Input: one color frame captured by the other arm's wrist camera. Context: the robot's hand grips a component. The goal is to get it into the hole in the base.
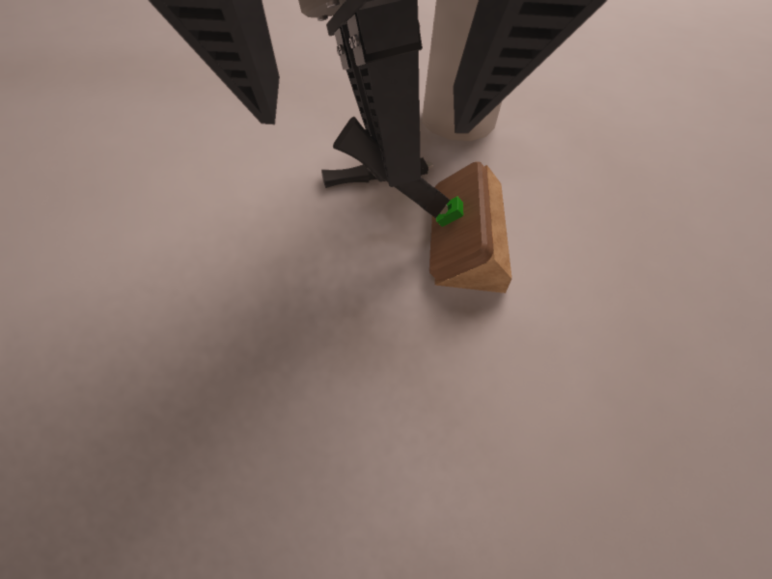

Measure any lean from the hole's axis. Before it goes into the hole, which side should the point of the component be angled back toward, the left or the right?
It should be angled back toward the left.
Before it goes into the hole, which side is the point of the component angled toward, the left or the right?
It's angled toward the right.
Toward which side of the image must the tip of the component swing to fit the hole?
Left
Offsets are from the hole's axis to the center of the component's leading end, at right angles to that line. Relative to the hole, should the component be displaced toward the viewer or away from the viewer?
Away from the viewer
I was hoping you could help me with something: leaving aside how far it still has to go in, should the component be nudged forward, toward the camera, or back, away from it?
back
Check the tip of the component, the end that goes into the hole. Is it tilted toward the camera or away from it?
Away from it
